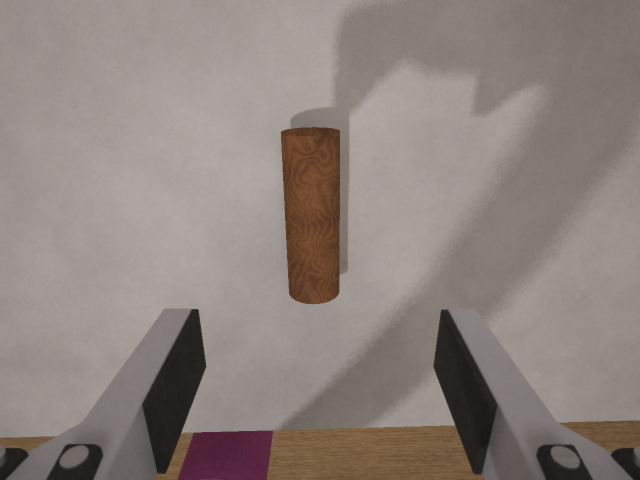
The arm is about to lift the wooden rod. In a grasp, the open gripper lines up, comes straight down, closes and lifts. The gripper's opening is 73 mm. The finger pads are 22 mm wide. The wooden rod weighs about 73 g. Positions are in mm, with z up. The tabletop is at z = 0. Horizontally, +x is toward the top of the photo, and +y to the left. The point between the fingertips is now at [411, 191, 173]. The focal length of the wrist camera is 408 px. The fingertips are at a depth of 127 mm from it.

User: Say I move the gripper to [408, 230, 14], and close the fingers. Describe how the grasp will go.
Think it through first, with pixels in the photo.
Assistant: Open fingertips: [207, 197] and [316, 197]
Their height above the table: 14 mm
Way in: a finger hits the wooden rod at [316, 203].
Answer: A finger hits the wooden rod on the way in.

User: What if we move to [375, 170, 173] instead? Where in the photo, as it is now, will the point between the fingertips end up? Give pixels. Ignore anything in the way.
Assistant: [379, 425]

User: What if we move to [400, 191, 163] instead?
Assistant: [319, 347]

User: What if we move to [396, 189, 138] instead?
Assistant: [323, 316]

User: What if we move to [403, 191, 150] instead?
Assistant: [319, 319]
